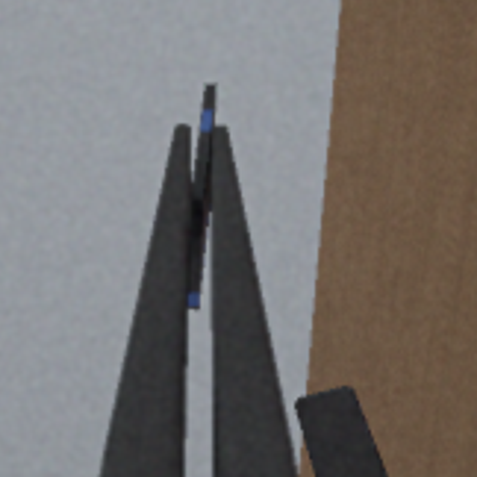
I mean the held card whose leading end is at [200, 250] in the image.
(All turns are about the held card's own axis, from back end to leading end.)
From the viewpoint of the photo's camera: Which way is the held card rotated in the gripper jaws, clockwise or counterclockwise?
Clockwise
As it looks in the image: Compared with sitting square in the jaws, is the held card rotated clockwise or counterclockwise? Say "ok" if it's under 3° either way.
Clockwise
